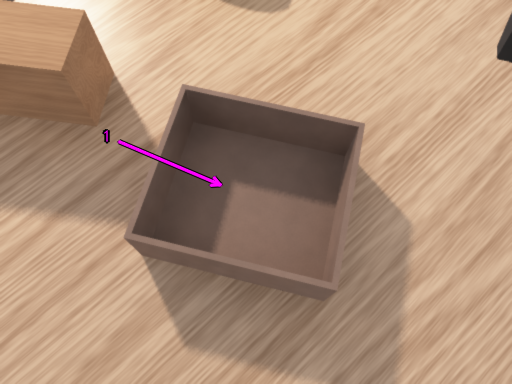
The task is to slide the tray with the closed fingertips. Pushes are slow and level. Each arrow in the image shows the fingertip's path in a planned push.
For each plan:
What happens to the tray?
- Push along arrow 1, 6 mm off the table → It slides along with almost no turn.
